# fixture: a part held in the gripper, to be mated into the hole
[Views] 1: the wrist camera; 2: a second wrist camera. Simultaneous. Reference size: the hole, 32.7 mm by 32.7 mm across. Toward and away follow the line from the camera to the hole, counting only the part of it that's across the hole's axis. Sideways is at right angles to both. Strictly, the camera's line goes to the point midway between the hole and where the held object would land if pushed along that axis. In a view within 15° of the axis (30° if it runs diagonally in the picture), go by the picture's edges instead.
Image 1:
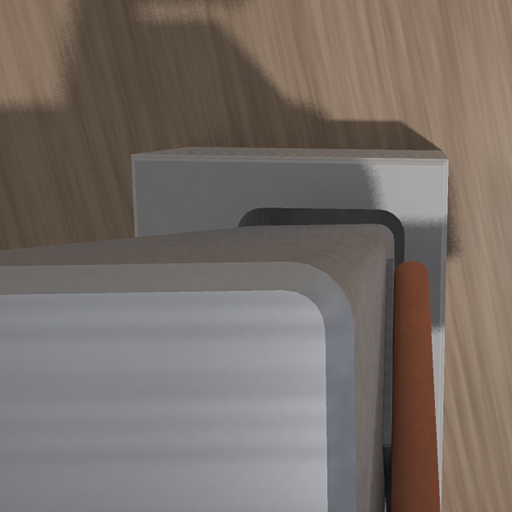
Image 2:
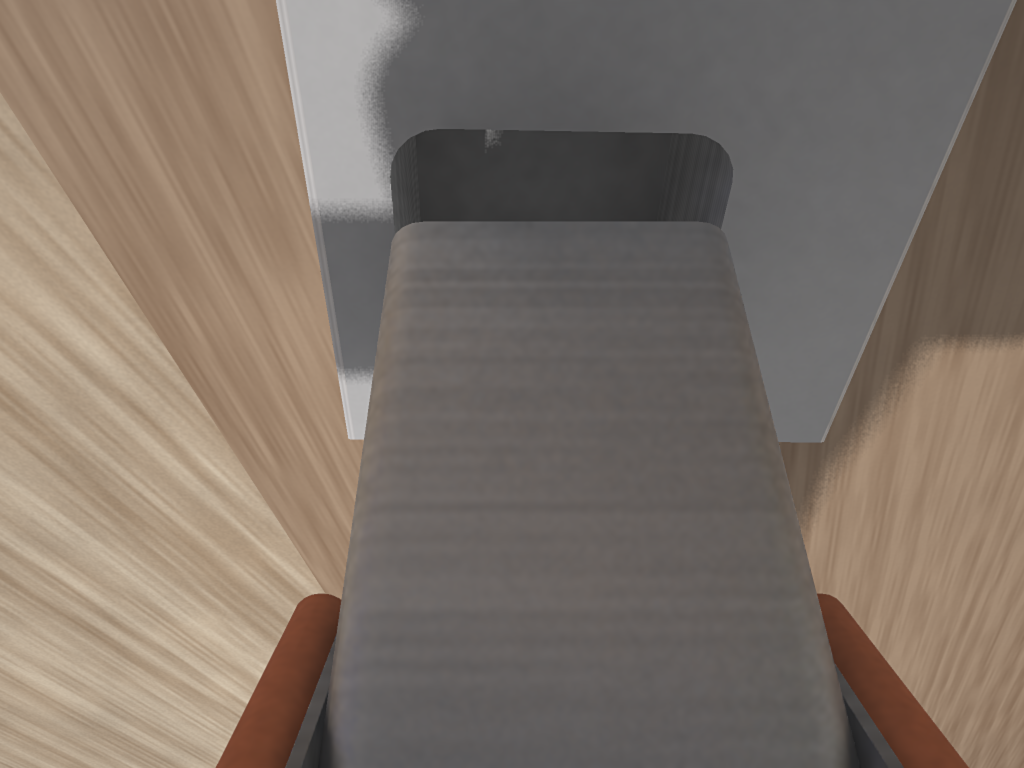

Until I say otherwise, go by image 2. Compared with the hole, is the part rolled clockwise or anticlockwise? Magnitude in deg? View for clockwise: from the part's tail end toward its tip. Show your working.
Across its tip, its midline runs from (418, 328) to (688, 328)
Matched to the hole, that would run from (418, 325) to (687, 331)
So it's rolled about 2° anticlockwise
Answer: Anticlockwise, 2 degrees
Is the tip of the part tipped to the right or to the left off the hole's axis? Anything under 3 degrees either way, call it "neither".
neither
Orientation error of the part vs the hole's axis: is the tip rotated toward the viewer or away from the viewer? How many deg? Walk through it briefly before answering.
If it were straight, the part would be seen about 39° from end-on
It's seen about 48° from end-on
Its tail end leans 48 - 39 = 9° away from the viewer, so its tip points toward the viewer
Answer: Toward, 9 degrees
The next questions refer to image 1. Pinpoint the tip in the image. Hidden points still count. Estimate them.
(317, 302)
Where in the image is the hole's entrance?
(321, 290)
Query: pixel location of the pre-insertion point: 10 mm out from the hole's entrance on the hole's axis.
(312, 305)
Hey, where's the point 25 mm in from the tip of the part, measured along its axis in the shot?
(293, 326)
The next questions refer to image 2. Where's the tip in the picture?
(553, 328)
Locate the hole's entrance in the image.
(554, 278)
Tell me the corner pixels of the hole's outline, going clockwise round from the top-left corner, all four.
(385, 127), (744, 134), (681, 391), (408, 389)
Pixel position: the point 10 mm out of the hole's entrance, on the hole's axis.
(560, 339)
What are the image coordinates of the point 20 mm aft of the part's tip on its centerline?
(561, 509)
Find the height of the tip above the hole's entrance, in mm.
8.3 mm
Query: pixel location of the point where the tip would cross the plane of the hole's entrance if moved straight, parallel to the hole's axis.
(549, 278)
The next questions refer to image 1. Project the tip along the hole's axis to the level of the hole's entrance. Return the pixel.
(324, 290)
